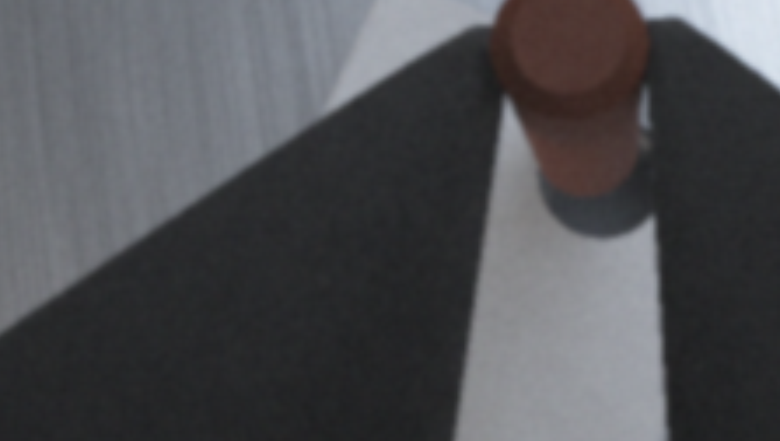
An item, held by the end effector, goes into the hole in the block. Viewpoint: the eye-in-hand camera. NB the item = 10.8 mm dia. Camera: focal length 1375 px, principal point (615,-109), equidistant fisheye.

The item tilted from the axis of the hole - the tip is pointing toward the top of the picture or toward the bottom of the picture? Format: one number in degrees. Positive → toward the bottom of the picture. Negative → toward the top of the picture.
-2
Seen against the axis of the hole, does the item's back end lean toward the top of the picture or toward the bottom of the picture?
down
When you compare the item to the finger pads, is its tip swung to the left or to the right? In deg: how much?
1° left
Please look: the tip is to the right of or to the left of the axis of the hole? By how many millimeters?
2 mm left
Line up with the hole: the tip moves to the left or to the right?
right
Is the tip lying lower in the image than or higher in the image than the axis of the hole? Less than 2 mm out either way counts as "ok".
higher
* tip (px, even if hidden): (586,146)
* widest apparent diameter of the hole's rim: 130 px
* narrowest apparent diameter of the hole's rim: 127 px
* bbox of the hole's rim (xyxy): [537, 111, 668, 239]
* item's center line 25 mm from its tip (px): (579,107)
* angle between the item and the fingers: 30°
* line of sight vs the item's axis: 8°
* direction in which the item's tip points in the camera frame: [0.00, 0.32, 0.95]
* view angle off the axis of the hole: 9°
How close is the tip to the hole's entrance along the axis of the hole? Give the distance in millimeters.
Hard to tell when looking along the axis: probably 0 to 11 mm. A look from the side would help.
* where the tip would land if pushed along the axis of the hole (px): (587,150)
